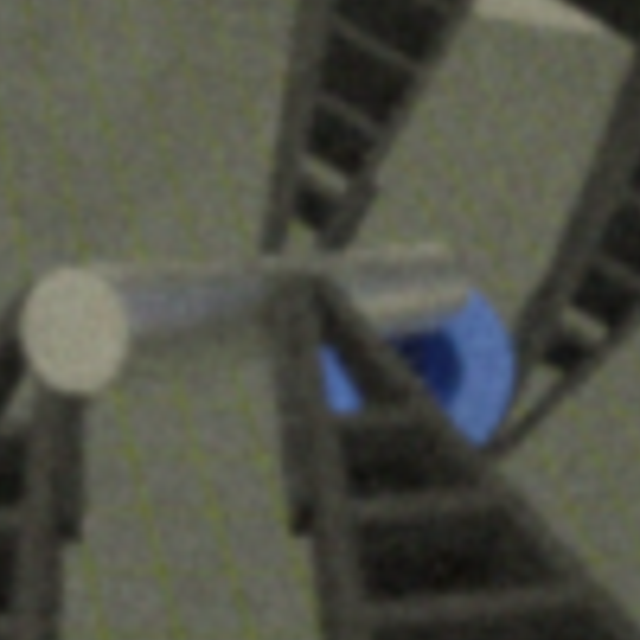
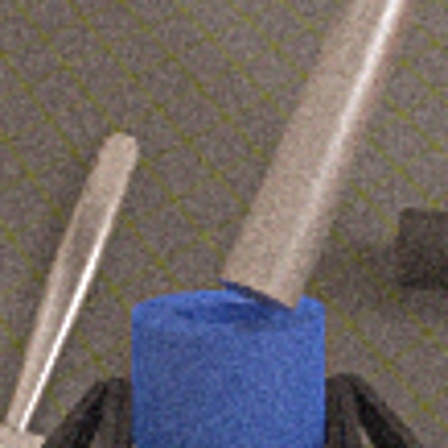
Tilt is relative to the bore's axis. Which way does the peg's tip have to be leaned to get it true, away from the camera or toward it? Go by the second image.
Away
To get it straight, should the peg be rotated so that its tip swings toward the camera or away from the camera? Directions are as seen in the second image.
Away from the camera
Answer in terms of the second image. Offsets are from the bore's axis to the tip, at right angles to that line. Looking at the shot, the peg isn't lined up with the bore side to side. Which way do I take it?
Left
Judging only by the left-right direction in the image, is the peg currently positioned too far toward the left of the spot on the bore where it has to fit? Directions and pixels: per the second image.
No
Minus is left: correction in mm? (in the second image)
-3.4 mm
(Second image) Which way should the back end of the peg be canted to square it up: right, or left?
It should be canted left.
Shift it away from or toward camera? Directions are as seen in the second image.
Away
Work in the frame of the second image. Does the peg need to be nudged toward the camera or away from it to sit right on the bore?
Away from it
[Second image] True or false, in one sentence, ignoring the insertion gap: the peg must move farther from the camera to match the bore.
True, it must move farther from the camera.
